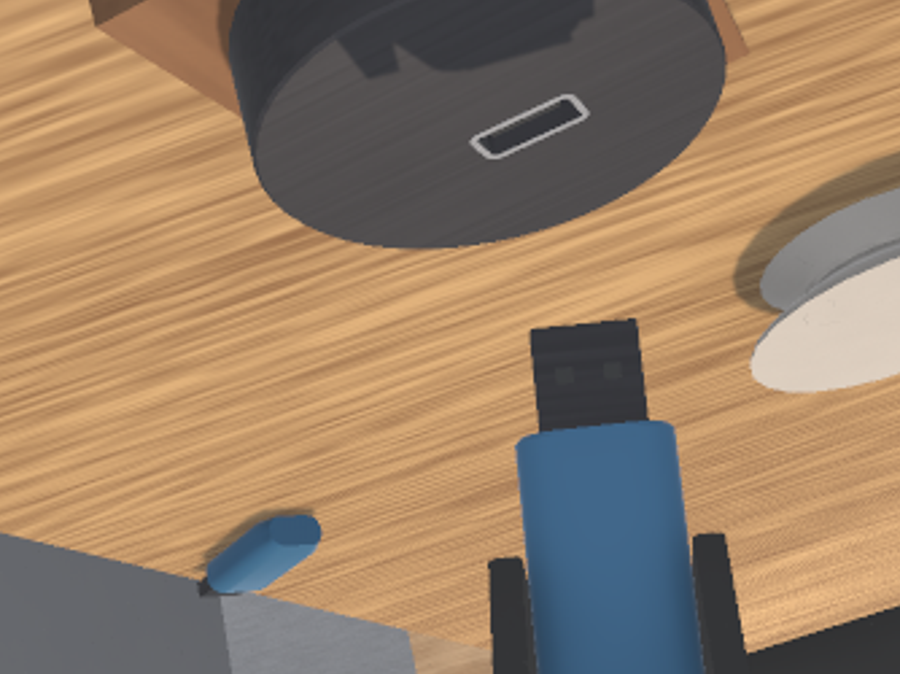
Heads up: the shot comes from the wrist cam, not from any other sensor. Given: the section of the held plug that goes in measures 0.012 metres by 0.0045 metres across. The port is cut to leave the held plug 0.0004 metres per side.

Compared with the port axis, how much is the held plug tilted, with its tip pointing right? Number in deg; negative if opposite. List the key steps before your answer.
Tip at (583, 327)
30 mm back along its center line: (613, 596)
If it were straight, that would be at (662, 583)
The difference has a component of 51.2 px left
At about 9.38 px/mm, that's 51.2 / 9.38 = 5.5 mm
Its tail end leans asin(5.5 / 30) = 11° that way, so its tip points right
So: 11

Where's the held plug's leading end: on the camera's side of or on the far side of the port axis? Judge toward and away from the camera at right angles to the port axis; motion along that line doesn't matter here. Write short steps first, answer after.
Tip at (583, 327), port at (529, 127)
Gap along the axis ≈ 29.6 mm
Pushed straight in, it lands at (514, 102)
Its miss has a component of 28.5 px towards the camera
Scale that way ≈ 4.46 px/mm
Offset = 28.5 / 4.46 = 6.4 mm
So: Camera's side

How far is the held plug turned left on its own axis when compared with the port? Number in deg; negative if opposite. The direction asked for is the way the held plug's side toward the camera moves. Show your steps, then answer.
Across its tip, its midline runs from (529, 333) to (636, 322)
Matched to the port, that would run from (534, 337) to (633, 318)
So it's rolled about 20° right
So: -20

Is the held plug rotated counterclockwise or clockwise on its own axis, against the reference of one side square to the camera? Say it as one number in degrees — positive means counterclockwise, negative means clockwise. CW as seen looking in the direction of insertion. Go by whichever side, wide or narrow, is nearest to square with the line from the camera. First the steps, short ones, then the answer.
Across its tip, its midline runs from (529, 333) to (636, 322)
Square to the camera, that would run from (529, 333) to (636, 322)
So it's rolled about 0°
So: 0

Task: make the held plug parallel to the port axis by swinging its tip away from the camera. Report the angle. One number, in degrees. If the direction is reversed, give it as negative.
6
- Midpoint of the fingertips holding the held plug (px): (610, 574)
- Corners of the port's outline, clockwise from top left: (475, 140), (567, 97), (583, 115), (494, 156)
